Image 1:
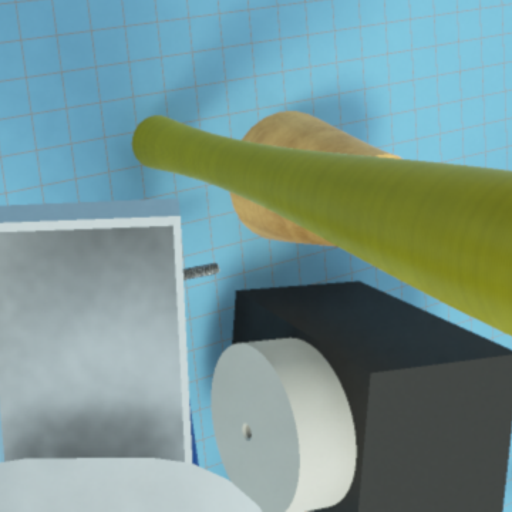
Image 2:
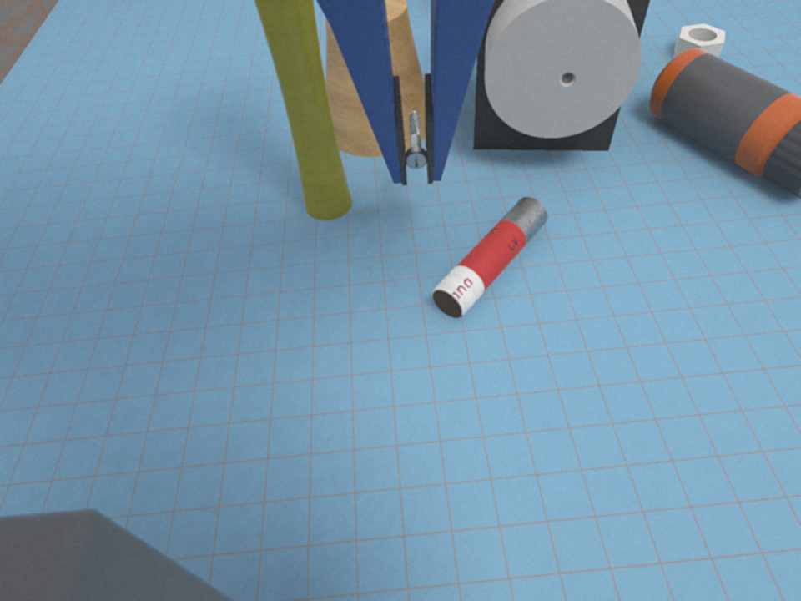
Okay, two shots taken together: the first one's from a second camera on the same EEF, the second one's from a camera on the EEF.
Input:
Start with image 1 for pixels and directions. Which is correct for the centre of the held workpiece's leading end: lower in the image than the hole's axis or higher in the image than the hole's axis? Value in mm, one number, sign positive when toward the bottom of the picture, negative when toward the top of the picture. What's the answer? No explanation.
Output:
-41.0
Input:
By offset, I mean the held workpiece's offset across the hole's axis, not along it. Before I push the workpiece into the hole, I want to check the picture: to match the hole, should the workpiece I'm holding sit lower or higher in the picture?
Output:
lower
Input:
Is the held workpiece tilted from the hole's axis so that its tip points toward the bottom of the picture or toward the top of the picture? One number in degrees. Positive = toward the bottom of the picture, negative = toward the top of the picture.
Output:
-6.3
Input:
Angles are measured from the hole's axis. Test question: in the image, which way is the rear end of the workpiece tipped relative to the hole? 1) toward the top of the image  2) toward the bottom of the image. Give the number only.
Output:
2
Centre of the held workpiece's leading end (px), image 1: (216, 268)
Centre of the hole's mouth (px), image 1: (246, 432)
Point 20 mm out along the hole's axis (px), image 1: (177, 442)
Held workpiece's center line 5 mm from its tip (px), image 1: (199, 271)
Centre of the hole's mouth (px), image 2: (567, 79)
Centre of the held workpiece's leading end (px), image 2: (413, 115)
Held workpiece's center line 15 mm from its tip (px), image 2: (415, 146)
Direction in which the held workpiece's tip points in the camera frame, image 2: [-0.01, -0.78, 0.63]
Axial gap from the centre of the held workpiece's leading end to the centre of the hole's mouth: 8.8 mm
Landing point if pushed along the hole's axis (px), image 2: (416, 97)
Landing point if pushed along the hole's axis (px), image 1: (246, 266)
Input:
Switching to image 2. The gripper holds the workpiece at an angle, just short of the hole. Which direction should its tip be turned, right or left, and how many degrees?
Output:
Right, 6.8 degrees
